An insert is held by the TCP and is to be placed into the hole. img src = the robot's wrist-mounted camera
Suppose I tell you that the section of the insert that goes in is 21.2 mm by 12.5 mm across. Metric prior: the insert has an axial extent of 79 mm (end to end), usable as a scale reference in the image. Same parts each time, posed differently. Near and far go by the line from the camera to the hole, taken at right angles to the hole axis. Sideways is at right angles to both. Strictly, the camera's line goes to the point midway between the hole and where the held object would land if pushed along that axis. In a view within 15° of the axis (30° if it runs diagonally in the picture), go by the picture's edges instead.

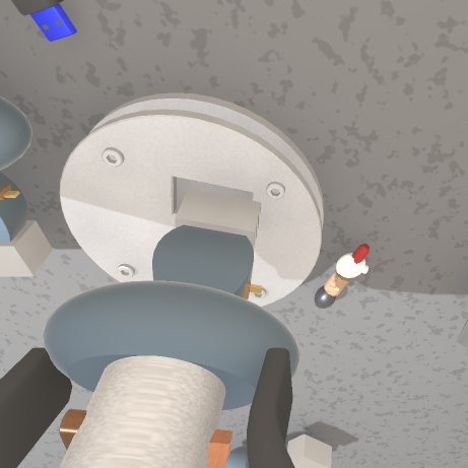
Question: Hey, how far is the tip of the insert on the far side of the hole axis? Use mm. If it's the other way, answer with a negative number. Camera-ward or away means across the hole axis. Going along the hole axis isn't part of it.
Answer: +0.3

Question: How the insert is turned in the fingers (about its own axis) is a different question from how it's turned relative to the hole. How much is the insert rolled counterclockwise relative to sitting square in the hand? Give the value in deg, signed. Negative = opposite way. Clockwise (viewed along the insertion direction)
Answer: -14

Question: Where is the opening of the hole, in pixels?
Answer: (211, 204)

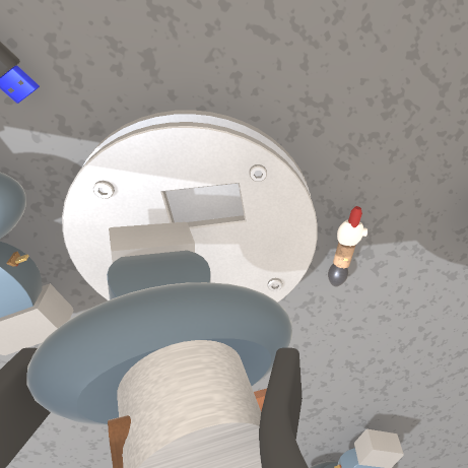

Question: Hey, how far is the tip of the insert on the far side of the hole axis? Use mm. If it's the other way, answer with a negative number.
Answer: +10.4

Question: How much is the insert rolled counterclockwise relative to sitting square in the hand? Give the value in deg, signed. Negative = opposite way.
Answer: -11

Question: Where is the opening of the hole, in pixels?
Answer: (205, 207)

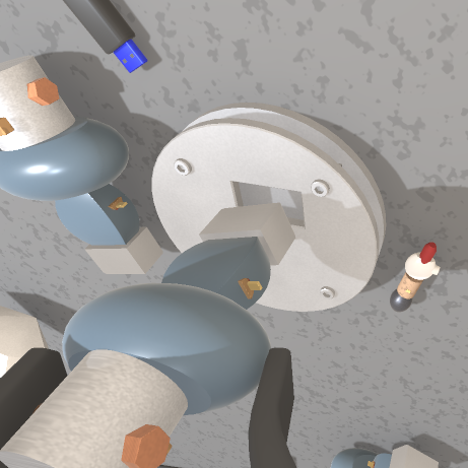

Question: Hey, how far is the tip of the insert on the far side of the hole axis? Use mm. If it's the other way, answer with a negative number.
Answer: +0.1

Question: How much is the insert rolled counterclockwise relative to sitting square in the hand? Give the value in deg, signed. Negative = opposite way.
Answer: +18

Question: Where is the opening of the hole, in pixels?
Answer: (268, 205)

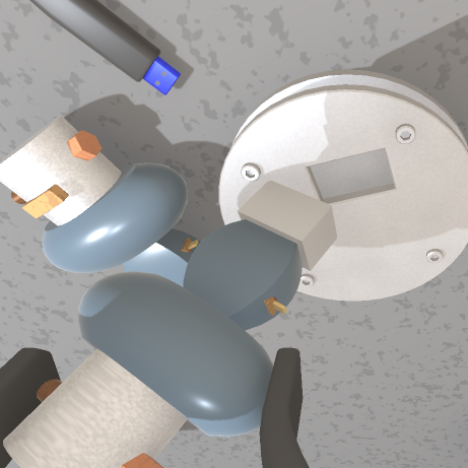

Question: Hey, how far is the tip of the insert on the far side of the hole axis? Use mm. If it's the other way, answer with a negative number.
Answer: +4.4

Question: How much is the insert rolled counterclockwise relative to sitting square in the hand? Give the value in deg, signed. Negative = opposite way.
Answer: +6

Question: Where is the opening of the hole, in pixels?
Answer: (351, 179)

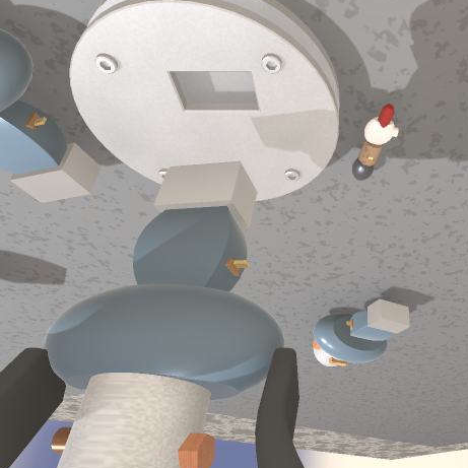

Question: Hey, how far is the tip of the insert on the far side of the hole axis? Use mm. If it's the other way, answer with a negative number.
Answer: +8.4

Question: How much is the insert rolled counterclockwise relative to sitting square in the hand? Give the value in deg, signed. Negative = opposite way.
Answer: +10

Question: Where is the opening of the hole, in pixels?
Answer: (215, 92)

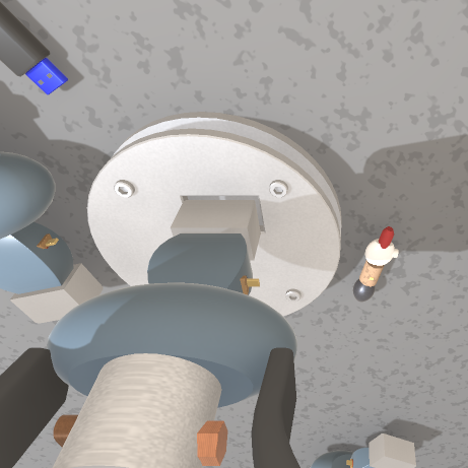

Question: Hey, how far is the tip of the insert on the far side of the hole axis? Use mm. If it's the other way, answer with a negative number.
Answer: 0.0

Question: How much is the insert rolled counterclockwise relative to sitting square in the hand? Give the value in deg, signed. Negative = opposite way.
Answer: 0

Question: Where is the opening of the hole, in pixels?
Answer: (224, 215)

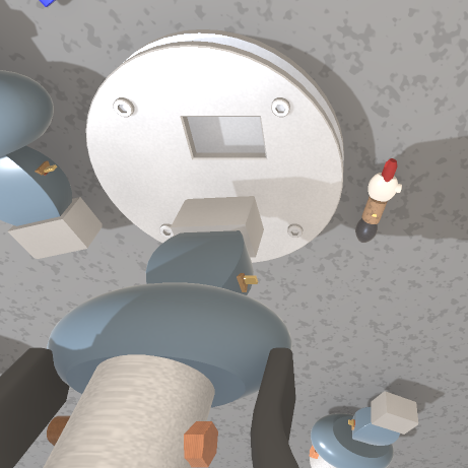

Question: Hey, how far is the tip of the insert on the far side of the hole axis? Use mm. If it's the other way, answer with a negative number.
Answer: +15.8

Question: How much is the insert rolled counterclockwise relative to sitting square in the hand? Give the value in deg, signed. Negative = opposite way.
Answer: +5

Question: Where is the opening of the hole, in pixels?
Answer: (225, 138)
